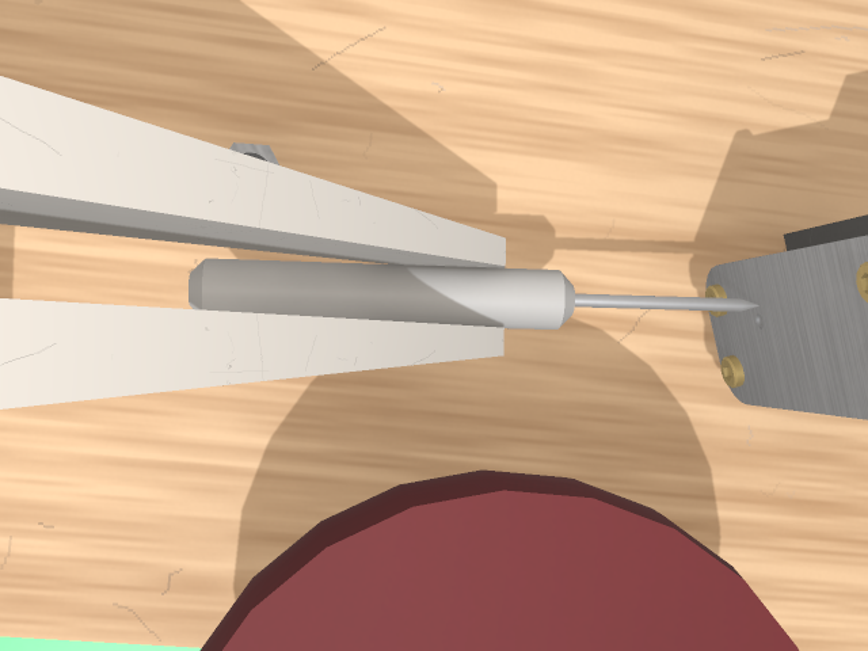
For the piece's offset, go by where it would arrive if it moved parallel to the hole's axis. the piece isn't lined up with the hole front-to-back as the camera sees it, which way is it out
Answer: forward, toward the camera

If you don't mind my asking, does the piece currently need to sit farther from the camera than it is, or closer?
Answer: farther

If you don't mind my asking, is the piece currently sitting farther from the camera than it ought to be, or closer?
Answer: closer

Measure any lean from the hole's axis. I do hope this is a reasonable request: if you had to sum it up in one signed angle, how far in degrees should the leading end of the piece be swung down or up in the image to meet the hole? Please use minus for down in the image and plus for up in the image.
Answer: +14°

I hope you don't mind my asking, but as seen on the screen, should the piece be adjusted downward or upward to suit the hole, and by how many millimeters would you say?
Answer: Downward, 2.3 mm
